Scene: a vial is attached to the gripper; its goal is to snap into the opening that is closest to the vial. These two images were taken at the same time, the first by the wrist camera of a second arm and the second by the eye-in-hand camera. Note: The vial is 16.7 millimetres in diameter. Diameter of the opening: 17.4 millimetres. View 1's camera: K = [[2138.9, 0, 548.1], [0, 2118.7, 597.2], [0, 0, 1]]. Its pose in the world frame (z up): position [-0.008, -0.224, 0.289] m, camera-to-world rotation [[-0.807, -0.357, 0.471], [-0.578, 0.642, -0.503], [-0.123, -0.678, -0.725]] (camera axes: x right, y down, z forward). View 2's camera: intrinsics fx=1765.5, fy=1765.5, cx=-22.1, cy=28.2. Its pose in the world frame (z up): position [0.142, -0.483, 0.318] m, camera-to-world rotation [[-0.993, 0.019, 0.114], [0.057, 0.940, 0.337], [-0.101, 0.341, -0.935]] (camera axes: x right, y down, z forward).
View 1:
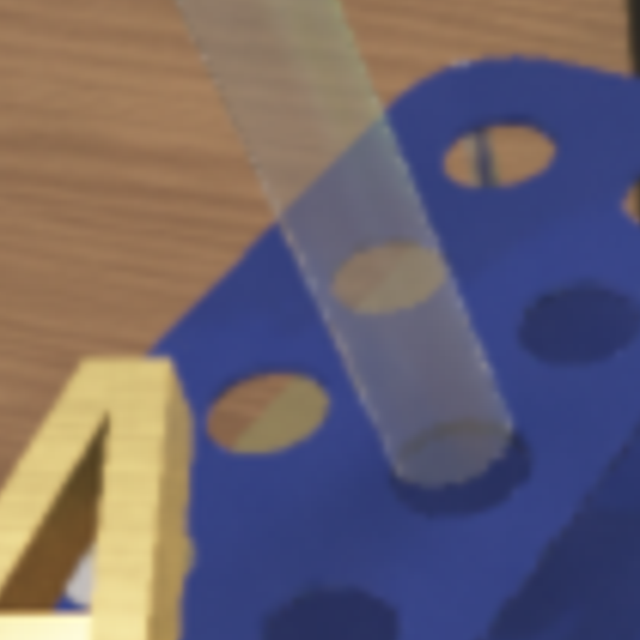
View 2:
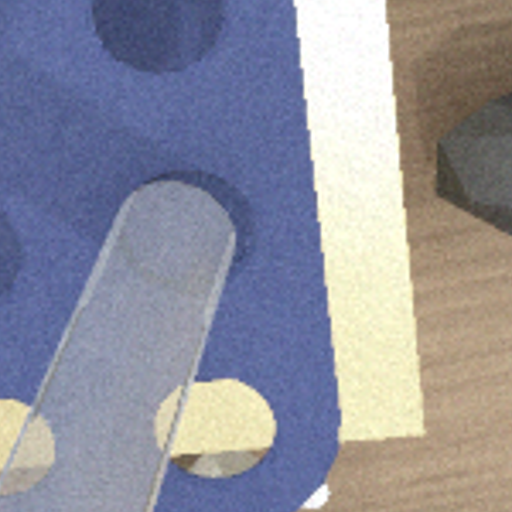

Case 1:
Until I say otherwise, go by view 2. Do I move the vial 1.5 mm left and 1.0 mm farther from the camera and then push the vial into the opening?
No. That move goes the wrong way. Swing the vial's tail end 11° right and 3° closer to the camera, pivoting on its leading end. Move the vial 1.5 mm right and 1.0 mm farther from the camera. Then slide it straight in.
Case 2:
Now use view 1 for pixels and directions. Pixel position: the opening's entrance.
[461, 466]
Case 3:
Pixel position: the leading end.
[454, 449]
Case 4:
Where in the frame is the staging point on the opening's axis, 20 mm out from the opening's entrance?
[436, 353]
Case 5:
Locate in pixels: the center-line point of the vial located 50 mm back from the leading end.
[316, 135]
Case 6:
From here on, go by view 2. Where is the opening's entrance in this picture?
[187, 233]
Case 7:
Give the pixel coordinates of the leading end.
[176, 231]
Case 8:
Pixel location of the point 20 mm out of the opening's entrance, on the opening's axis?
[188, 303]
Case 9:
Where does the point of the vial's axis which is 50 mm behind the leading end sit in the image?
[95, 445]
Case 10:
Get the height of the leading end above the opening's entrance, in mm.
1.6 mm
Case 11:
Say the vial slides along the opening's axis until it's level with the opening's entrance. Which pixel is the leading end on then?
[176, 226]
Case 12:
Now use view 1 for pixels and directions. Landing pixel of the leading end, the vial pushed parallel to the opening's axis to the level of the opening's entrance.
[456, 458]
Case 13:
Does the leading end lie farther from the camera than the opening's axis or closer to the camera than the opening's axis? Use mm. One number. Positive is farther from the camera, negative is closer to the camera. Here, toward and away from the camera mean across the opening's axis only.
1.8
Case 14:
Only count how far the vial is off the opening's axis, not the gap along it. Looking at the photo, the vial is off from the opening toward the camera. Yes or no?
No
